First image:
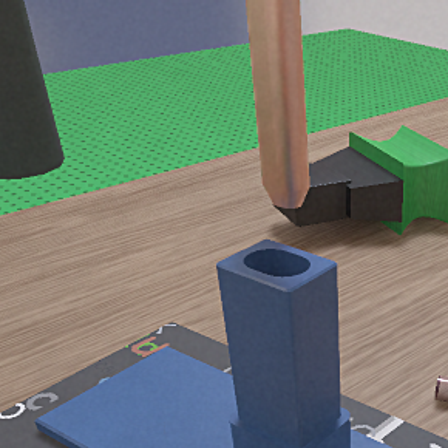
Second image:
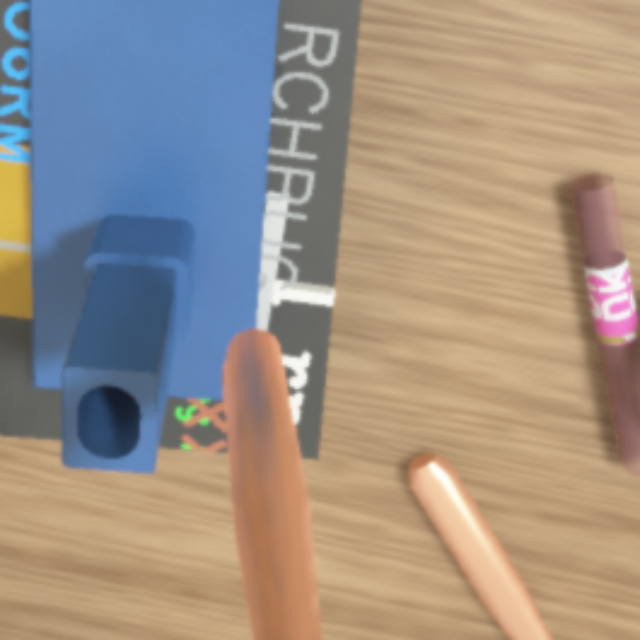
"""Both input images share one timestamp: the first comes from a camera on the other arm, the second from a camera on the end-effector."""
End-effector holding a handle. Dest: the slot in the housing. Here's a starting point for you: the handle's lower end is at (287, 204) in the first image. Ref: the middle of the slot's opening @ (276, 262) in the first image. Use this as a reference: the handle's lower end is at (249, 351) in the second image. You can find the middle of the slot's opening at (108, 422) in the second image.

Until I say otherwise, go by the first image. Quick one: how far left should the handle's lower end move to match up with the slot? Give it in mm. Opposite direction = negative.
2.9
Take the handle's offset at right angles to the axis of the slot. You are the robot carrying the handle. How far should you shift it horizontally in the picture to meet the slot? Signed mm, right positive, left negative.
-2.9 mm
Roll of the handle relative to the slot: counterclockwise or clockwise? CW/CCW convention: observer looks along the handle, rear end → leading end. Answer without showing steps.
Clockwise
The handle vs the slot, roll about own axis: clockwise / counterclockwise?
Clockwise
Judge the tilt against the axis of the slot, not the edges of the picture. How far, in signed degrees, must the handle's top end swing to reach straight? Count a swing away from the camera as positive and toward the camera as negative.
-6°
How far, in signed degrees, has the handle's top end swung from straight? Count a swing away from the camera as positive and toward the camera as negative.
+6°
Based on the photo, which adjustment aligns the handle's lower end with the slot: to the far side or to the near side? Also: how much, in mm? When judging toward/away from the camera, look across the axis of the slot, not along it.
Near side, 25.2 mm
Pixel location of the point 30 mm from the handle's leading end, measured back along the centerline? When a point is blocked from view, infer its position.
(275, 39)
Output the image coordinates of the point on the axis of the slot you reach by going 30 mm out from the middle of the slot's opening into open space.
(261, 82)
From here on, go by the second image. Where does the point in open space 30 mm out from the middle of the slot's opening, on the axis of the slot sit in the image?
(77, 552)
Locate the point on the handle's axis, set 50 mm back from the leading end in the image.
(277, 559)
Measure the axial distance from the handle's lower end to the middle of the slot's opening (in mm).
1.2 mm
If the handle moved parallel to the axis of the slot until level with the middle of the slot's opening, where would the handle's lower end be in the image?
(249, 347)
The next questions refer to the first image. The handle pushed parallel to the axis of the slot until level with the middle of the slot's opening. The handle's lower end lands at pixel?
(287, 210)
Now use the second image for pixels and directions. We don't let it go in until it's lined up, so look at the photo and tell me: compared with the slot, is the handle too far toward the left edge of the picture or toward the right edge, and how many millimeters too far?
Toward the right edge, 19.1 mm
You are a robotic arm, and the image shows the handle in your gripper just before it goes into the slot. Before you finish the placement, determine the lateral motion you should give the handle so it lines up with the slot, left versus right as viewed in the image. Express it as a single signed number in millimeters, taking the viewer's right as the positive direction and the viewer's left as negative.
-19.1 mm
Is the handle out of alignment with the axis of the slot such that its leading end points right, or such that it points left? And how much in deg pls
Left, 4°
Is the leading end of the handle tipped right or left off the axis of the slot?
Left
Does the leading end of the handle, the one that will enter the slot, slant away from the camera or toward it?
away
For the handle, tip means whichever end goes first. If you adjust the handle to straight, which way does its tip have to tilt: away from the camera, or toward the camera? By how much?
Toward the camera, 5 degrees
